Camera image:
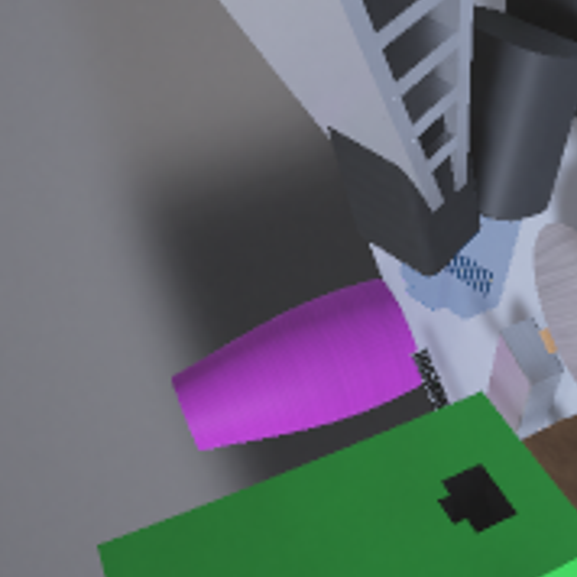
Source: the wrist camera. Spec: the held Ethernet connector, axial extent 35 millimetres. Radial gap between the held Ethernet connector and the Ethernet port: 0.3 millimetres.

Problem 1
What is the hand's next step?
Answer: Tilt the held Ethernet connector's back end 20° left and 8° toward the camera, pivoting on its tip. Twist it 22° clockwise, as seen from its back end. Shift the held Ethernet connector 0.7 mm left. Then guide it straight in.
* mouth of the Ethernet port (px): [478, 497]
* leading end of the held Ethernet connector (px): [448, 292]
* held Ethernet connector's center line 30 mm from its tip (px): [504, 71]
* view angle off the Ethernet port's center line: 39°
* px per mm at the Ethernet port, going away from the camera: 4.9
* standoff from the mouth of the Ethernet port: 41.3 mm
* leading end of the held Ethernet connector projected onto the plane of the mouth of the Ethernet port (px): [482, 495]
